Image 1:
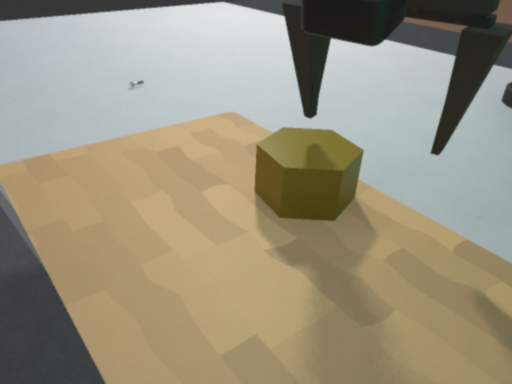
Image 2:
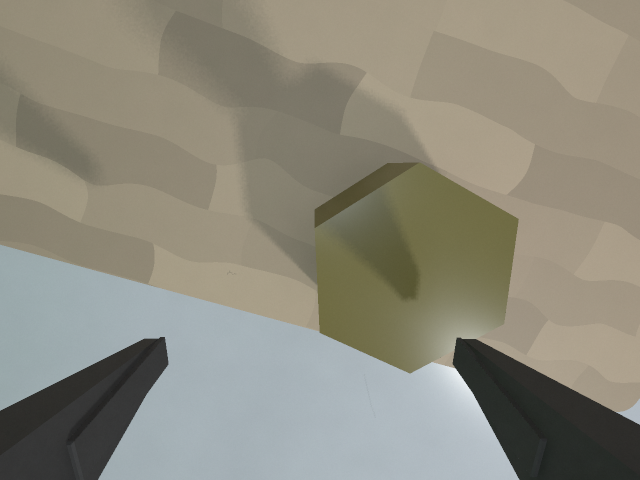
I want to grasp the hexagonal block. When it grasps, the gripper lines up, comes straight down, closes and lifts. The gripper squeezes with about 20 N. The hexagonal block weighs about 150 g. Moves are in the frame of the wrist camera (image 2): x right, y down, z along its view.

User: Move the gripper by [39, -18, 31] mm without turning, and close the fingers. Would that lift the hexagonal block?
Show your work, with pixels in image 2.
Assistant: Open fingertips: [302, 277] and [512, 279]
Their height above the table: 23 mm
Way in: clear.
The fingers overlap it by 18 mm from their tips.
Width at the pads: 68 mm
Once gripped, the pads press on it head-on.
Weight: about 150 g
Center of mass: [397, 259], 7 mm horizontally from the middle of where it's gripped
The pads can hold that.
Answer: Yes.

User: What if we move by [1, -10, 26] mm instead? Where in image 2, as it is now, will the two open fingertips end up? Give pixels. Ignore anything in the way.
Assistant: [204, 300] and [425, 301]
